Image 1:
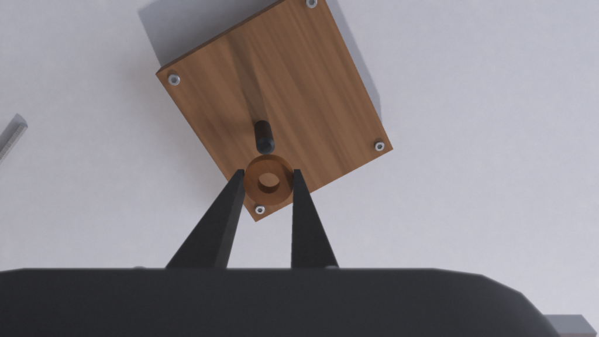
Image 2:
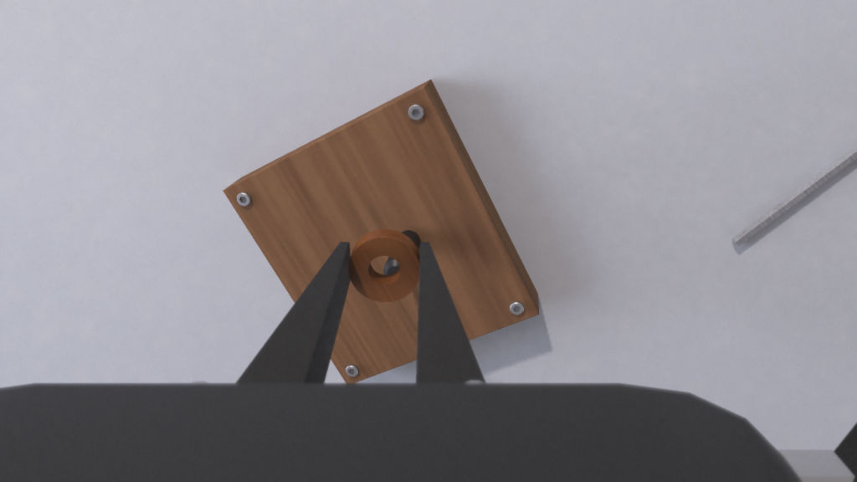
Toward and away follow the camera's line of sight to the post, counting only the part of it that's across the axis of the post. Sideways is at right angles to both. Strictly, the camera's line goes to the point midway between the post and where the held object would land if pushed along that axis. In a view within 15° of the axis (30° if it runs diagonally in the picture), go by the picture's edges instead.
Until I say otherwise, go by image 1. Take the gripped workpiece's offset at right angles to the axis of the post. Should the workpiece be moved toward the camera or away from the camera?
toward the camera
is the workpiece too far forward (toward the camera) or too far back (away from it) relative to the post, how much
too far back, 8 mm
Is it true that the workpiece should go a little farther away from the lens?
No
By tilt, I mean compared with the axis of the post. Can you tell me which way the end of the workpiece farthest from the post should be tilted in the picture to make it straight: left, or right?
Right
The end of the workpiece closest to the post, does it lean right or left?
It leans right.
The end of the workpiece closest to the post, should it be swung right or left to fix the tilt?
It should be swung left.
